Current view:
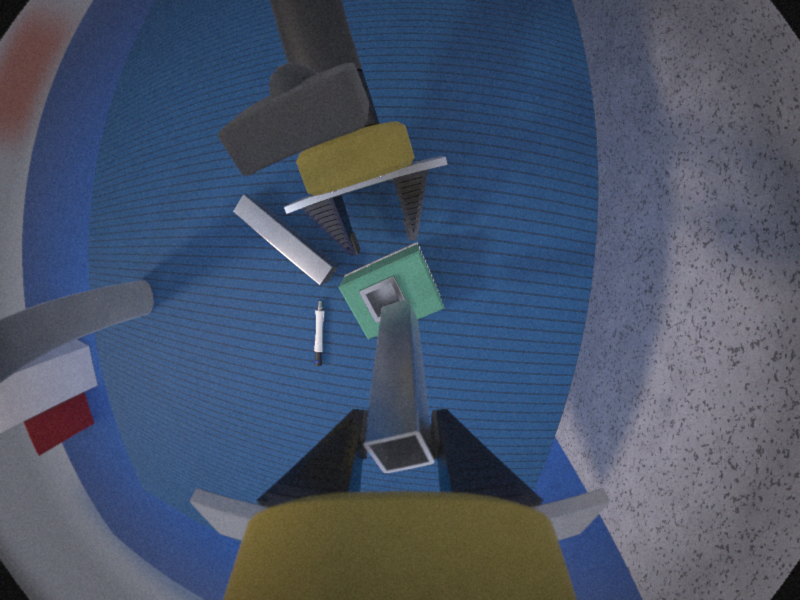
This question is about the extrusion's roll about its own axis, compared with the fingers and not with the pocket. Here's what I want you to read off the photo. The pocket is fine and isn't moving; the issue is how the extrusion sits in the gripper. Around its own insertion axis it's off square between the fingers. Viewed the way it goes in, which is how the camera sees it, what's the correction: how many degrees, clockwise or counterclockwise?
20 degrees clockwise
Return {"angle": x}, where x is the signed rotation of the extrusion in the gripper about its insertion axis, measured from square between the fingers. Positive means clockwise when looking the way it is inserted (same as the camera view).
{"angle": -20}
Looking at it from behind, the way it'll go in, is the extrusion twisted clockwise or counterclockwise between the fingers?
counterclockwise
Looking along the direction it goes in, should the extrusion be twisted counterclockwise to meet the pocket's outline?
Yes.
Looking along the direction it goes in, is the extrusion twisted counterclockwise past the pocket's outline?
No.
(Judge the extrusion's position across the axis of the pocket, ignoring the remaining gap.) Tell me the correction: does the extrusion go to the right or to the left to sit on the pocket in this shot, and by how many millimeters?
To the left, 11.9 millimeters
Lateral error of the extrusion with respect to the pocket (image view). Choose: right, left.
Right
